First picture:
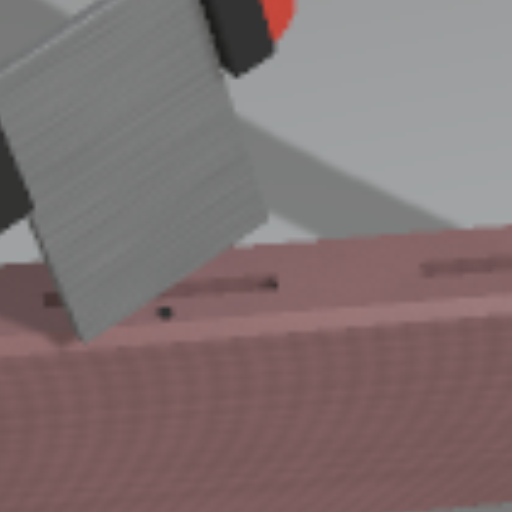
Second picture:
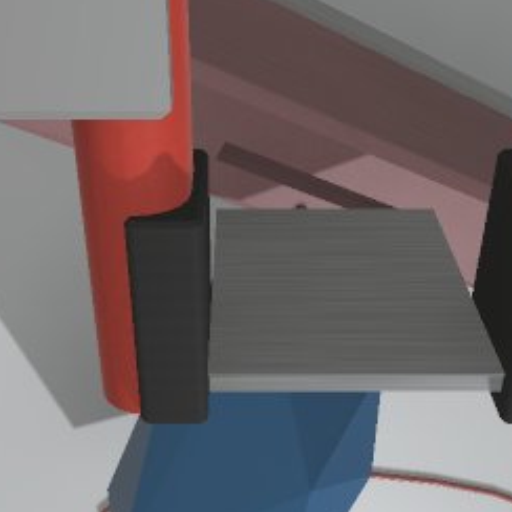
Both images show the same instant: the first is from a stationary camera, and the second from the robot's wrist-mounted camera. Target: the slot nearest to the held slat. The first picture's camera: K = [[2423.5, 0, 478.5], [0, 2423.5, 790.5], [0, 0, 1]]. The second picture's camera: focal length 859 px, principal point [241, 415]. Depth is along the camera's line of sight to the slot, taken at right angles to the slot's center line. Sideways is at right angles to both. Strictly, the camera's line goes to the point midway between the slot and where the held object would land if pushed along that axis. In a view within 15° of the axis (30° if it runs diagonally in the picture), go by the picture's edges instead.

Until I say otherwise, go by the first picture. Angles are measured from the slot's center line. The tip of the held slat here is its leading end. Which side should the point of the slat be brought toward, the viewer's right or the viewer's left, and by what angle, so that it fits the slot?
The viewer's left, 15°
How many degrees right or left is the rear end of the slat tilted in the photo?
15° left.
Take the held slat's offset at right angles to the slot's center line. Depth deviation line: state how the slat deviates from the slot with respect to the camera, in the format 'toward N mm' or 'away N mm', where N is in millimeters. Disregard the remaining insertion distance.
toward 2 mm
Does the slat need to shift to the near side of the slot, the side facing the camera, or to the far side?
far
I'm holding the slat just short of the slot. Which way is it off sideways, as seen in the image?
Right.
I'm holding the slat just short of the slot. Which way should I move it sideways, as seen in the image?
Left.
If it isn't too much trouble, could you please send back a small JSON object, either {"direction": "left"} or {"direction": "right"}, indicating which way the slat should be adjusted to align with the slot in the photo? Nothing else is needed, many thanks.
{"direction": "left"}
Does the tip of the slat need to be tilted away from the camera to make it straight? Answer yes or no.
yes
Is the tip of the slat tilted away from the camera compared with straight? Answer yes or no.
no
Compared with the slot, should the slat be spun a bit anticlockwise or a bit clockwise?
clockwise
